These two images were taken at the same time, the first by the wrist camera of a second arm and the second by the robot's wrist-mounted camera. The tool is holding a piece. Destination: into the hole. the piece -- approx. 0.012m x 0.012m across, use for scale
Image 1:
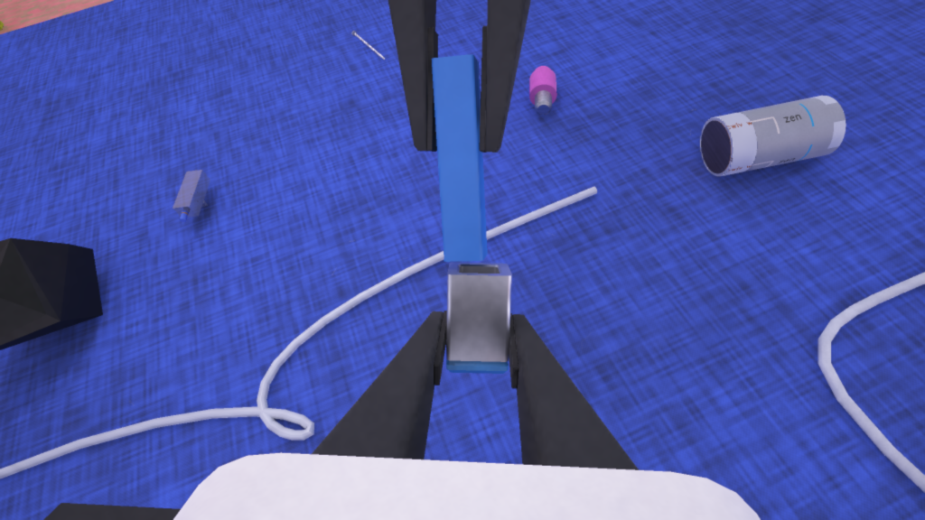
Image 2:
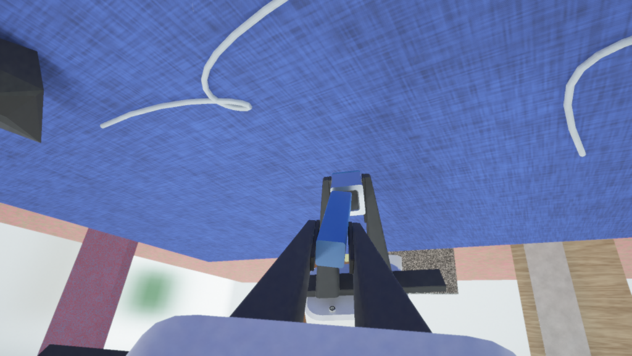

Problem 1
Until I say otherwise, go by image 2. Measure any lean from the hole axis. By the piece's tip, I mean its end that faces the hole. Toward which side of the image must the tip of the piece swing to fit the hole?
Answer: Left

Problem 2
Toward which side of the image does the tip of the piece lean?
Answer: Right

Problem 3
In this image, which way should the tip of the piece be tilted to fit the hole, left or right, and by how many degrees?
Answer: Left, 4 degrees

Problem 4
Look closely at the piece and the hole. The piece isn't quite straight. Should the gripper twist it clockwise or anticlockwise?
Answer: anticlockwise

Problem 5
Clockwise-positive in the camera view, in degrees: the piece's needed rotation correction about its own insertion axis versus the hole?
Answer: -9°

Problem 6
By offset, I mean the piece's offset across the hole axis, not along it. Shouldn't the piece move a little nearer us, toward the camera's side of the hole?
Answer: No

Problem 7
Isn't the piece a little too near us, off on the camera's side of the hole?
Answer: Yes

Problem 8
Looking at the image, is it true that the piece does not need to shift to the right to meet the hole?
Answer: No
